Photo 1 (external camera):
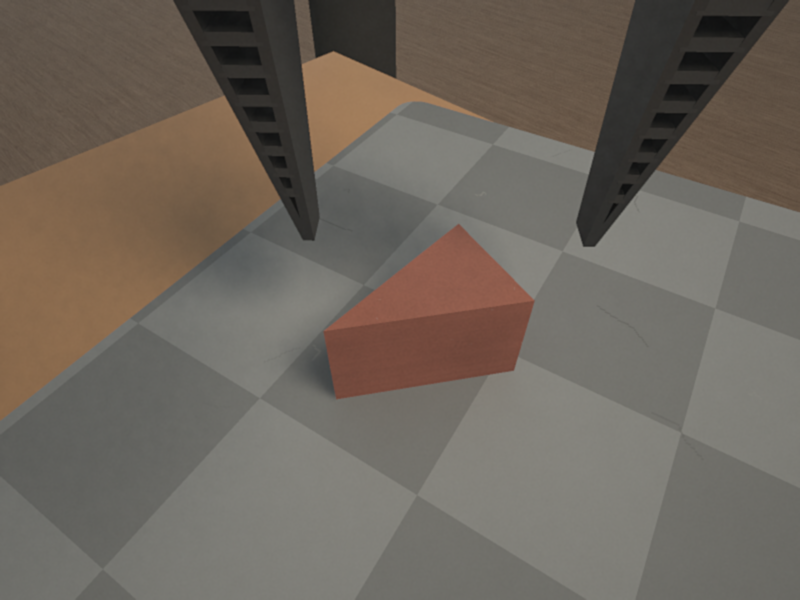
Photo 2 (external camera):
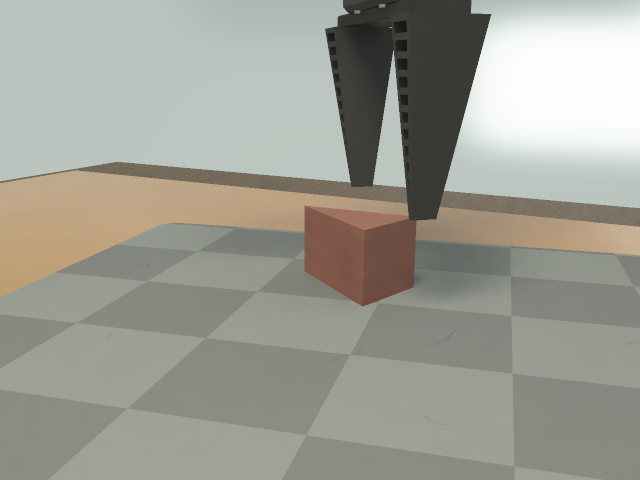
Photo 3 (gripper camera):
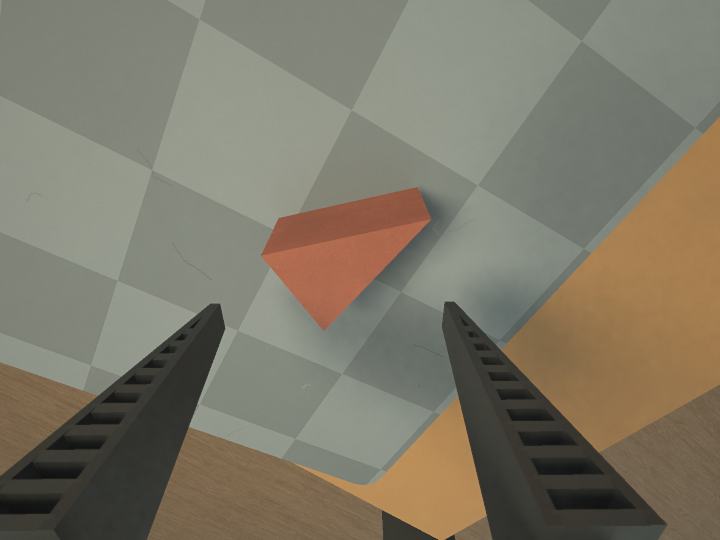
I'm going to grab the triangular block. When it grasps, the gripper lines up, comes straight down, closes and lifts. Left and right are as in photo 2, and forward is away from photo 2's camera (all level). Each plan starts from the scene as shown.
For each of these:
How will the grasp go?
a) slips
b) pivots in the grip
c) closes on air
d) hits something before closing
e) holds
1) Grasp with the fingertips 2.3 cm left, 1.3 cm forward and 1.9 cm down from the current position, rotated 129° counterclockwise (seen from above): e
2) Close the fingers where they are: c
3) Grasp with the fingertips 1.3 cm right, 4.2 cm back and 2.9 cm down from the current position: d
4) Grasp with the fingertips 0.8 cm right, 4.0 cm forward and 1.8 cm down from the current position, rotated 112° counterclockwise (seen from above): d
